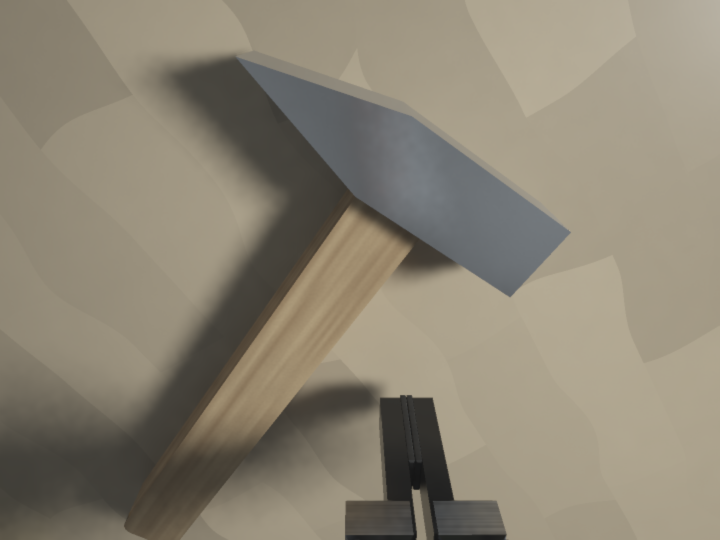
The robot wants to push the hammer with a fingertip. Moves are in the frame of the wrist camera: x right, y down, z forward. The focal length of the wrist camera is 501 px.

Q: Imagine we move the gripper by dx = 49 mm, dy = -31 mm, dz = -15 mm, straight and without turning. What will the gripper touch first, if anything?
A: Nothing

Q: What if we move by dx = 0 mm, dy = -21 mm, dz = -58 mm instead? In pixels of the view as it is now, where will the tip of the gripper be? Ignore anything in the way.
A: (427, 386)

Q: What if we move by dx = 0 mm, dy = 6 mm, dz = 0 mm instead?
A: (404, 426)

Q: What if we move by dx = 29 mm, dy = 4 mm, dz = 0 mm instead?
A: (490, 420)
